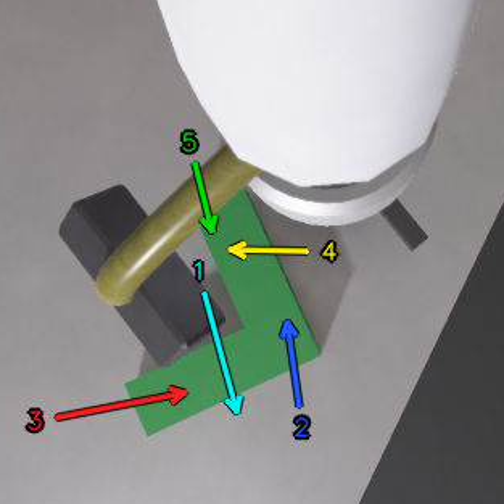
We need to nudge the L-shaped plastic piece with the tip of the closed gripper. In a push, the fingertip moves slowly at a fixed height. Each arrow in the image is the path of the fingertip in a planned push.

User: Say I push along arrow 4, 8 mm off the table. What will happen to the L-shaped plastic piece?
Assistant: It slides, and turns counterclockwise by about 20° (seen from above).
